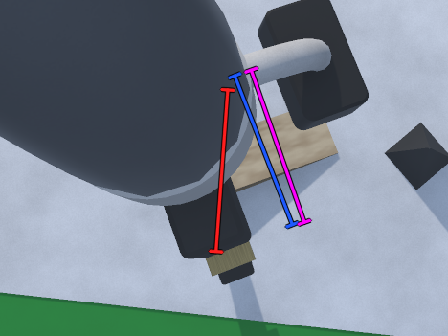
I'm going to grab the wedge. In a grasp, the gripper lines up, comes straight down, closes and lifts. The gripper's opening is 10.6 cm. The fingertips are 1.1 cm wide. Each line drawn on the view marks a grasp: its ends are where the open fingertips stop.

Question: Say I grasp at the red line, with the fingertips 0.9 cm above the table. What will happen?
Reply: It slips out as the fingers close.
